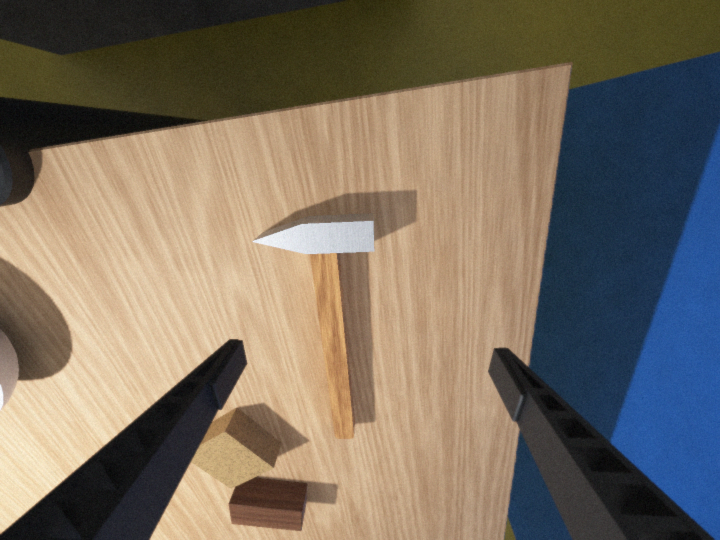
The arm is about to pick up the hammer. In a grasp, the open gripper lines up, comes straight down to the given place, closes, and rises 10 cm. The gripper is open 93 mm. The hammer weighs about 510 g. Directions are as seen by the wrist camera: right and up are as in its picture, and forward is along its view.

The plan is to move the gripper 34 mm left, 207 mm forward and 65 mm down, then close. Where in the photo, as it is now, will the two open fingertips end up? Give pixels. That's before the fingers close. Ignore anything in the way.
[289, 356] and [373, 359]

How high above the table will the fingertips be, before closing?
7 mm

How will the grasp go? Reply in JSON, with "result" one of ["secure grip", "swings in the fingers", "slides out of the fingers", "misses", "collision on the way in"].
{"result": "swings in the fingers"}
